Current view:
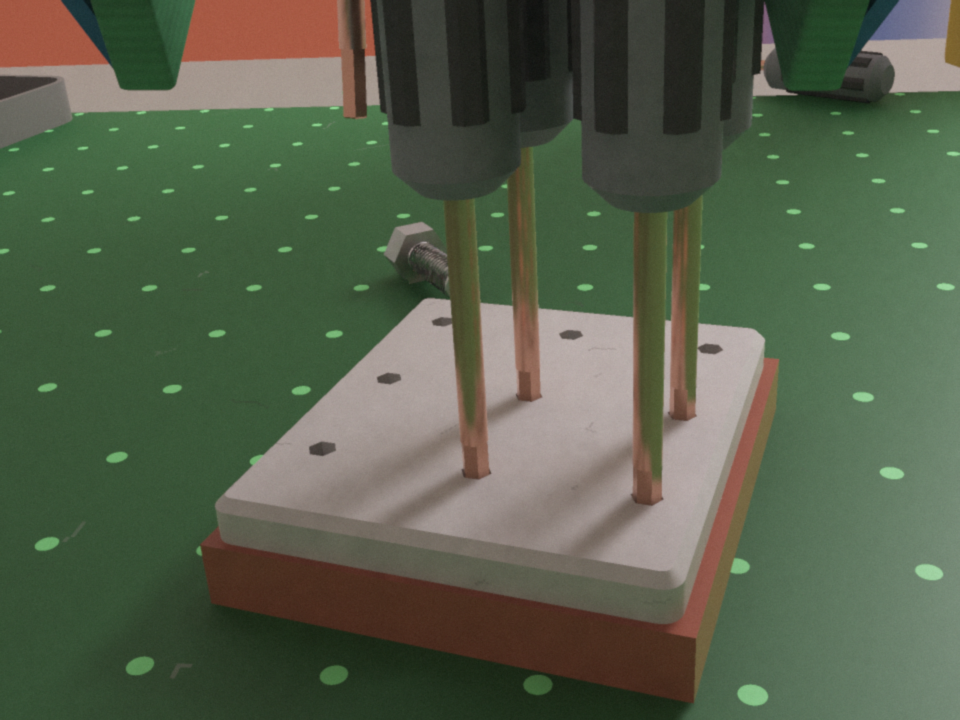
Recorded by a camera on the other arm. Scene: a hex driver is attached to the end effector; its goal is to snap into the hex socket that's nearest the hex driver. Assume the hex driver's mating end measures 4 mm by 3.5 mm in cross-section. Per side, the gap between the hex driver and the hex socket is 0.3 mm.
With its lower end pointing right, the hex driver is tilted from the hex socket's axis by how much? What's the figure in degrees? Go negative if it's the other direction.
-4

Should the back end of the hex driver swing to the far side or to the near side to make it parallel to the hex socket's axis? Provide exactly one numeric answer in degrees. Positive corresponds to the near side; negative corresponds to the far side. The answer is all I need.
+6

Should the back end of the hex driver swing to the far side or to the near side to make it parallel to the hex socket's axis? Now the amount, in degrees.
6 degrees to the near side

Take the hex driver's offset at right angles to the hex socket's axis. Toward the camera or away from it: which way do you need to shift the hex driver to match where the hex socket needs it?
Away

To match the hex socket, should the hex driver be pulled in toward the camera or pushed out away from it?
Pushed out

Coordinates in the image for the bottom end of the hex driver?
(355, 117)

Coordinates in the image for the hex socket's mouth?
(389, 378)

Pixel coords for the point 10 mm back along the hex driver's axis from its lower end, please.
(352, 48)

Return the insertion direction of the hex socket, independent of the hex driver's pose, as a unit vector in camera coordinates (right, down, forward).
[0.05, 0.90, 0.43]

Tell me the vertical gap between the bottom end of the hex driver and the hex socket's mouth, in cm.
4.49

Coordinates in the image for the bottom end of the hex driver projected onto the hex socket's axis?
(362, 114)
